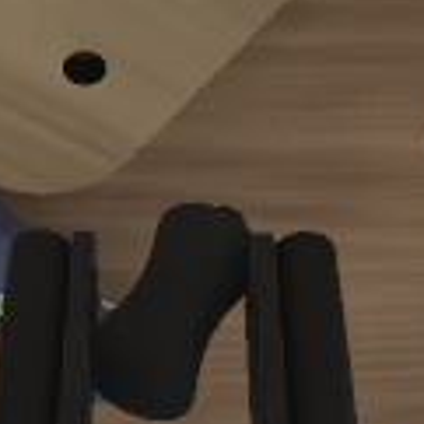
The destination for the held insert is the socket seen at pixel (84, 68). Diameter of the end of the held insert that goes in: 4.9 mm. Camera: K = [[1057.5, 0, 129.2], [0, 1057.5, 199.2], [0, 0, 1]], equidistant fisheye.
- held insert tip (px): [228, 221]
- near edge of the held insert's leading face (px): [229, 205]
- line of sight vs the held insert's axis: 45°
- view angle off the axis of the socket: 39°
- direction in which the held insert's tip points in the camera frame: [0.43, -0.59, 0.68]
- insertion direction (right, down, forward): [-0.02, -0.72, 0.70]
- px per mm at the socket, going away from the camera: 6.3
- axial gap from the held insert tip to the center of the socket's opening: 15.8 mm
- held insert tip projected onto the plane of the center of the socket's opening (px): [218, 132]
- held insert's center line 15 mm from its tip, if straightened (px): [238, 319]

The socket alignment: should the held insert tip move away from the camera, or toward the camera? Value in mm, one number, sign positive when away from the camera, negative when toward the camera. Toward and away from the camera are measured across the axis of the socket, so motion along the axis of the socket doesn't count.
-12.0

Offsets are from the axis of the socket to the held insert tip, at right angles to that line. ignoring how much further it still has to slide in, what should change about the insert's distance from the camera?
make it closer

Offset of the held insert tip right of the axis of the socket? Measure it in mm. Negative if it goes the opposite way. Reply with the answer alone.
+16.6

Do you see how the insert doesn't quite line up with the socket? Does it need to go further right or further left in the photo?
It needs to go further left.

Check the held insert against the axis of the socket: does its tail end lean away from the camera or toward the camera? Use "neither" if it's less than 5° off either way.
toward

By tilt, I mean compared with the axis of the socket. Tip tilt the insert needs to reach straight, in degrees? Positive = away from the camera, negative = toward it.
-6°
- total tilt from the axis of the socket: 27°
